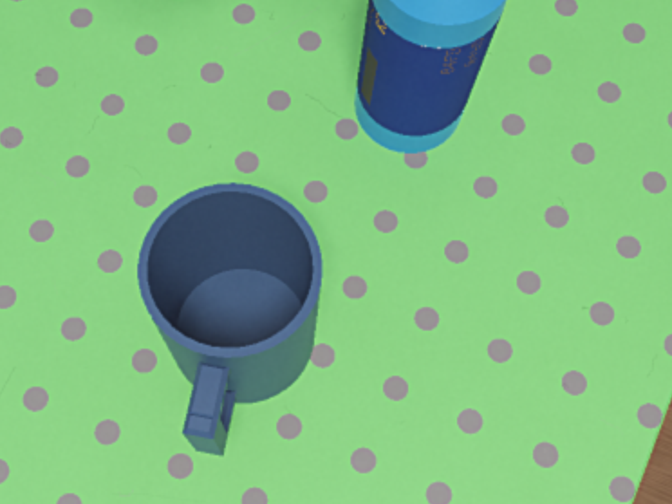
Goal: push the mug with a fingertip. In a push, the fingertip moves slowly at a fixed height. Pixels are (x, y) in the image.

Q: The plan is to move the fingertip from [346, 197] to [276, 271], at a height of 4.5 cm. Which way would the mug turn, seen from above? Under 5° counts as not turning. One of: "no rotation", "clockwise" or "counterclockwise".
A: no rotation
